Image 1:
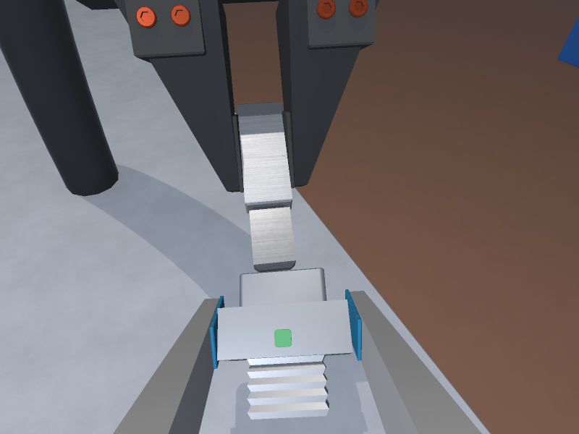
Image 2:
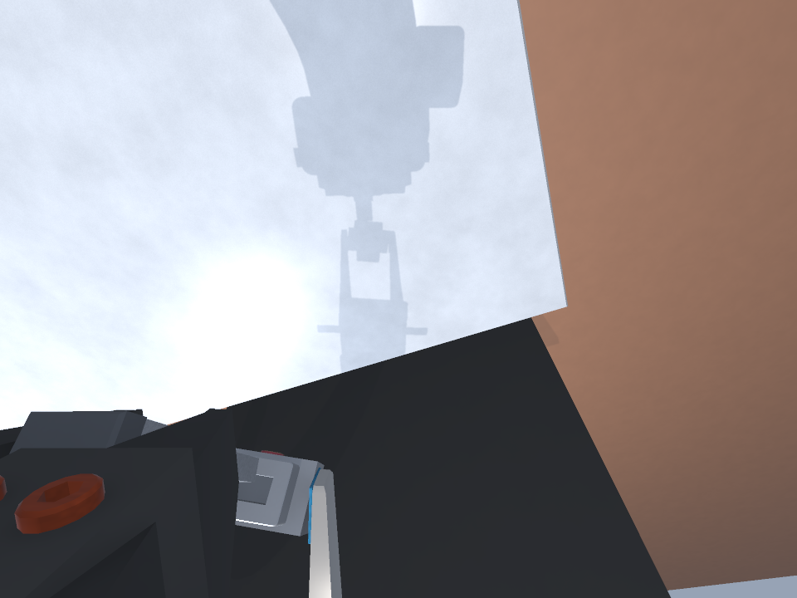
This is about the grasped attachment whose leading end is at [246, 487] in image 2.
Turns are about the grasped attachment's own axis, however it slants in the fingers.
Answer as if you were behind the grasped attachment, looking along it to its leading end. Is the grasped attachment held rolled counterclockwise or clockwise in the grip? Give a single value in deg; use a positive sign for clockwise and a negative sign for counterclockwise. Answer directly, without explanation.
-6
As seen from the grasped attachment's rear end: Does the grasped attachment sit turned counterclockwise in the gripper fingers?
Yes
